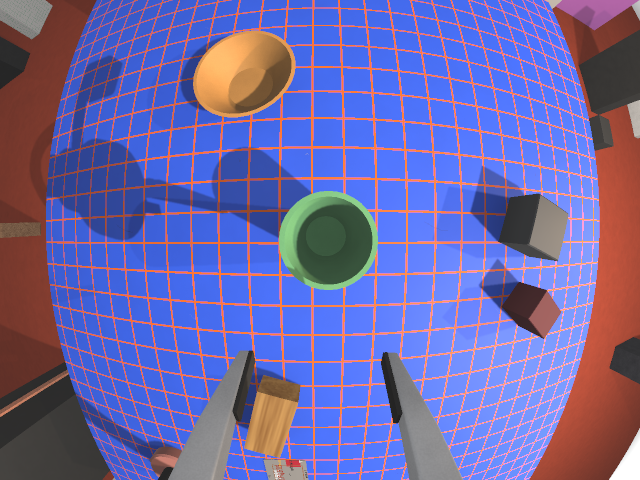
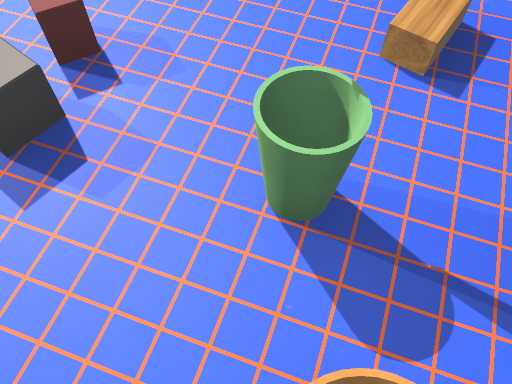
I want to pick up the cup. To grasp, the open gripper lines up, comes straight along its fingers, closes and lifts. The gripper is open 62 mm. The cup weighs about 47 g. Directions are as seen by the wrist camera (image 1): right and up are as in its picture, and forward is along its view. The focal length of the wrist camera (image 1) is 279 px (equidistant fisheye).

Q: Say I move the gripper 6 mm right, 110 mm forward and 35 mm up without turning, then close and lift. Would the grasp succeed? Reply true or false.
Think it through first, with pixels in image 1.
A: Open fingertips: (289, 265) and (362, 266)
Their height above the table: 24 mm
Way in: clear.
The fingers overlap it by 13 mm from their tips.
They only catch its edge, so the first finger pushes it aside.
Answer: false

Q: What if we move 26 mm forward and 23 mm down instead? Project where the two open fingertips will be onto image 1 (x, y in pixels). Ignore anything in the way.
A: (266, 373) and (370, 374)

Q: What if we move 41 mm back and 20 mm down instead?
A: (236, 439) and (398, 441)

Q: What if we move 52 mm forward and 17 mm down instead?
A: (273, 347) and (364, 348)

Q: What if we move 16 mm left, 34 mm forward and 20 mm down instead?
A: (243, 361) and (342, 365)
